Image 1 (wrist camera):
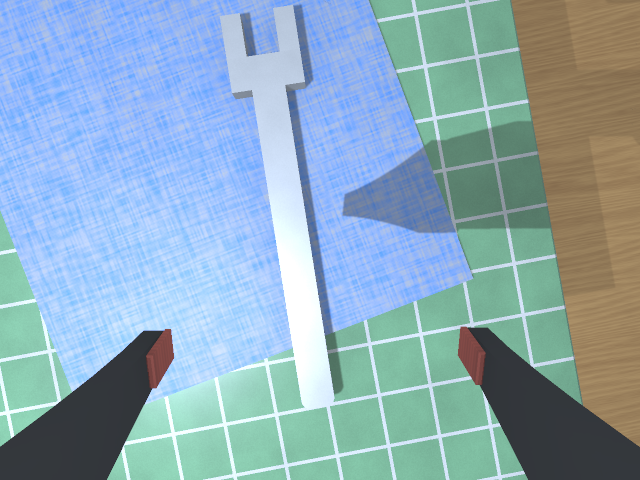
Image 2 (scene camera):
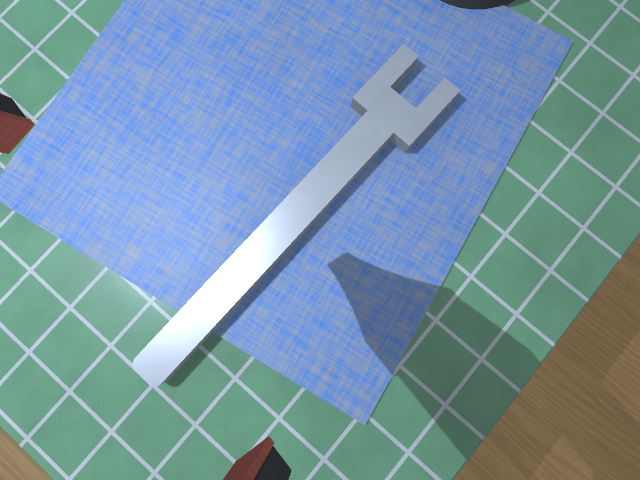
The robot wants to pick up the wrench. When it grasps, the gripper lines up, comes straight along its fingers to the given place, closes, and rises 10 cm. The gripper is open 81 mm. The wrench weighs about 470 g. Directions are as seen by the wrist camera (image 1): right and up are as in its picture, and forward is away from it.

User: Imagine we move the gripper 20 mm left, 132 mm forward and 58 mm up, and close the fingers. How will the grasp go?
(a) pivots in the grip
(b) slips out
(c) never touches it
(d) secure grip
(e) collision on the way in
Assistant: d

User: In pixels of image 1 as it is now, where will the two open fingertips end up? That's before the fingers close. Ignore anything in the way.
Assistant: [216, 191] and [353, 191]

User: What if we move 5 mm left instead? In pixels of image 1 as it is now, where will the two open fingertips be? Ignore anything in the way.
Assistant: [154, 343] and [440, 340]

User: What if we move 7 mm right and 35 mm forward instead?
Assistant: [226, 319] and [447, 317]

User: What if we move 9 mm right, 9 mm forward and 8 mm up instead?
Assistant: [213, 309] and [479, 307]

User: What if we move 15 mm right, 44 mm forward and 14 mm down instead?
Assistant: [250, 350] and [460, 348]
